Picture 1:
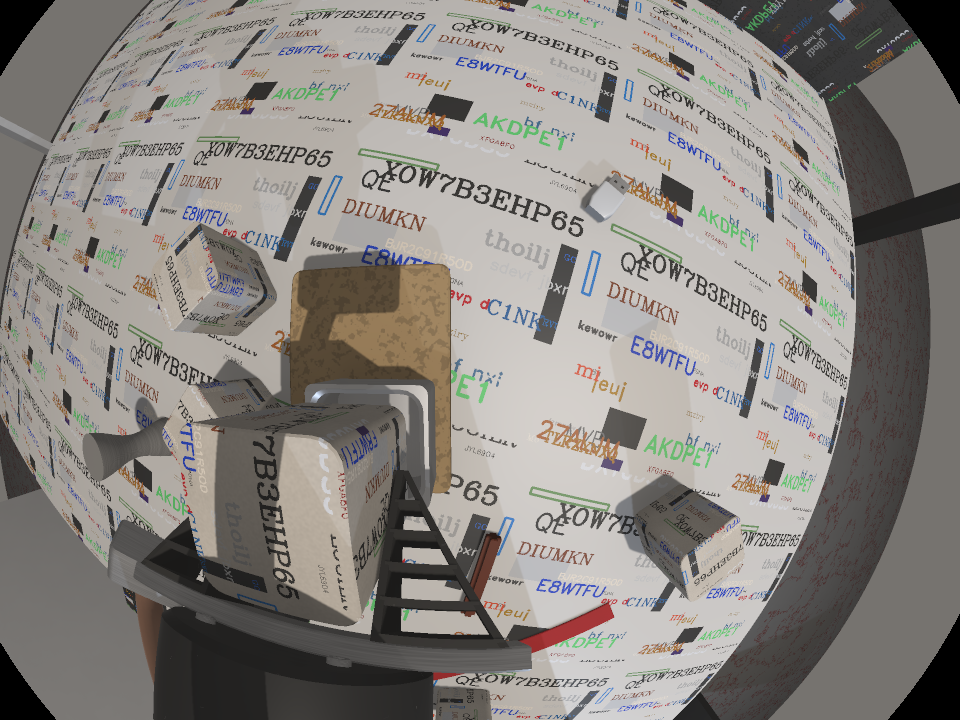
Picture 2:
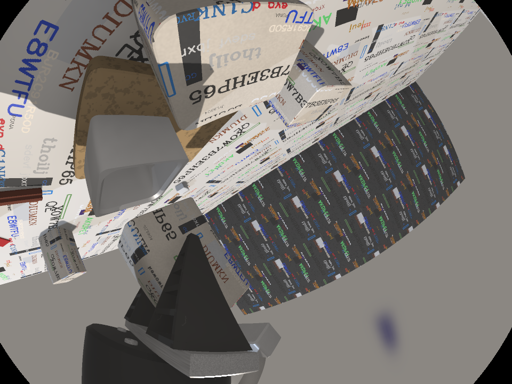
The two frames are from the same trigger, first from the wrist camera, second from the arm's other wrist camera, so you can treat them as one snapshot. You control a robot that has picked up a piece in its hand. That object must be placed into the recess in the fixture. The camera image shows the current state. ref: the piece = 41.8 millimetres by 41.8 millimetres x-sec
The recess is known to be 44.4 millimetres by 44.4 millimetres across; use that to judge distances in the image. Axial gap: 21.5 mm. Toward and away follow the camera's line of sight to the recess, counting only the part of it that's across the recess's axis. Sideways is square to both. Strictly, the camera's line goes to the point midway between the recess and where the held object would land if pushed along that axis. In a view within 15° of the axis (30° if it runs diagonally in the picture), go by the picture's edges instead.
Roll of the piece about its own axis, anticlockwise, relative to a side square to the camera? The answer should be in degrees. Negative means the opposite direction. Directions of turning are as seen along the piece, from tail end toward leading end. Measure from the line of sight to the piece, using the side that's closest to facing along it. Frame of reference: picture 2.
-25.7

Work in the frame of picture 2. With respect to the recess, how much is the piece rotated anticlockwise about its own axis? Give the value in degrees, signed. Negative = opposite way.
0.0

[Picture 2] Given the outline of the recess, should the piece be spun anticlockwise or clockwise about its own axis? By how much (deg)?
0.0 degrees

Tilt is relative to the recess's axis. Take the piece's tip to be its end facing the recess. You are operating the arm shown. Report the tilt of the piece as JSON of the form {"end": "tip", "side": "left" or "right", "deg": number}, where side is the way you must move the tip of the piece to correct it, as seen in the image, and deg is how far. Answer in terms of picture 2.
{"end": "tip", "side": "right", "deg": 3.0}

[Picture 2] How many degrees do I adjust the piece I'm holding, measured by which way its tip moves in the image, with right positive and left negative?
3.0°

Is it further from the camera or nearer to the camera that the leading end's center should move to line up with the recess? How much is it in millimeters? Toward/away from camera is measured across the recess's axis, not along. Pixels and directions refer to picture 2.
nearer, 0.1 mm
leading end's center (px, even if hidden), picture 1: x=348, y=463
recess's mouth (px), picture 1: x=365, y=448
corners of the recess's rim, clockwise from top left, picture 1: x=312, y=392, x=418, y=395, x=421, y=501, x=320, y=494
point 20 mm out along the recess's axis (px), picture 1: x=349, y=463
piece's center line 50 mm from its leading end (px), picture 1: x=272, y=519
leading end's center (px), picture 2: x=152, y=222
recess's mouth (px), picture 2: x=137, y=189
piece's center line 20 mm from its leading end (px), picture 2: x=170, y=254
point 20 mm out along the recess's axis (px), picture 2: x=150, y=220
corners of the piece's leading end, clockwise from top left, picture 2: x=126, y=220, x=195, y=195, x=167, y=223, x=116, y=247
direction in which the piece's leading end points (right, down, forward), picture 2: [-0.55, -0.83, 0.08]
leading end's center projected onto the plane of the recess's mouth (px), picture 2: x=138, y=189
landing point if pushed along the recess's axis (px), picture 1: x=365, y=447

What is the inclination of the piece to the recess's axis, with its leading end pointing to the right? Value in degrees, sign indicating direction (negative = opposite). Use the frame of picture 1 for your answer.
1.5

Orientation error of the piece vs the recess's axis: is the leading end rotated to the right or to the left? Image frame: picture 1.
right
